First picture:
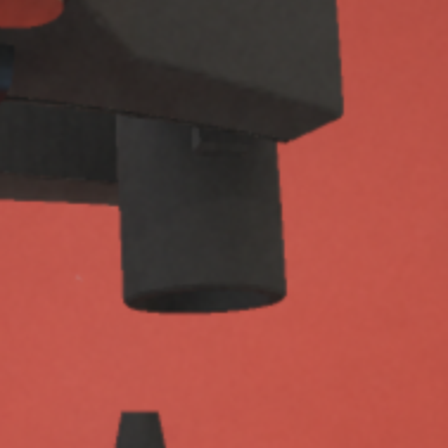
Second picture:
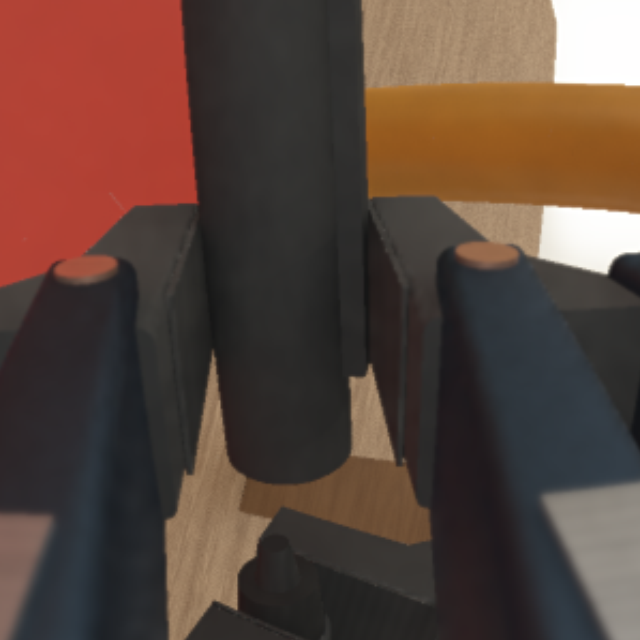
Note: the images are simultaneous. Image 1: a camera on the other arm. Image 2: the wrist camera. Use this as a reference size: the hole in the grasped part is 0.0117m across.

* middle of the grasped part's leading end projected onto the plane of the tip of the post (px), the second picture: (293, 514)
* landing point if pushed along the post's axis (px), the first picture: (206, 410)
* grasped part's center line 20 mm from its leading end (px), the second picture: (277, 292)
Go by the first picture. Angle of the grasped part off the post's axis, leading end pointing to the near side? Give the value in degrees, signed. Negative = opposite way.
+0.8
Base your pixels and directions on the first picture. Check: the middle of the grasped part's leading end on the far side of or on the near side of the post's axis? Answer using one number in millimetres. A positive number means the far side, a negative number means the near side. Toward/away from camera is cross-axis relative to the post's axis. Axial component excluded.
+0.4
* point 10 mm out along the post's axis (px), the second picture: (270, 475)
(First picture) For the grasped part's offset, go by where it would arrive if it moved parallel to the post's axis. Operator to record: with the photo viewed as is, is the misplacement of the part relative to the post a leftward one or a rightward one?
Rightward
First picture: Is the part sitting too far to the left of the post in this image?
No
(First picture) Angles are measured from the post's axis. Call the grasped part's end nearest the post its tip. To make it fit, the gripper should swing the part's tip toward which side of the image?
Left
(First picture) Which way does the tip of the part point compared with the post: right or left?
Right
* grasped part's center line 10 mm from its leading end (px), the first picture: (199, 196)
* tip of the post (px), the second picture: (275, 543)
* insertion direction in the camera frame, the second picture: [0.01, 0.94, 0.34]
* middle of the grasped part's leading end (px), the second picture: (289, 448)
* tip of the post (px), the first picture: (139, 411)
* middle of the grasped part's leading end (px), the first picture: (205, 301)
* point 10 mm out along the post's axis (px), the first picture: (138, 300)
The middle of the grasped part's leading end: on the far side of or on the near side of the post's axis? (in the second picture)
far side
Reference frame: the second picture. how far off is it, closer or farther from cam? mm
farther, 5.4 mm
